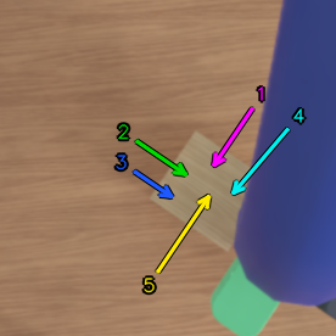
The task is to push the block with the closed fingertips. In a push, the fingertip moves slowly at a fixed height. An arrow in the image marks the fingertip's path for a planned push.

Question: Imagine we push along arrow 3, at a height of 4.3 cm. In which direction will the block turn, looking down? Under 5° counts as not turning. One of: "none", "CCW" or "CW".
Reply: CCW
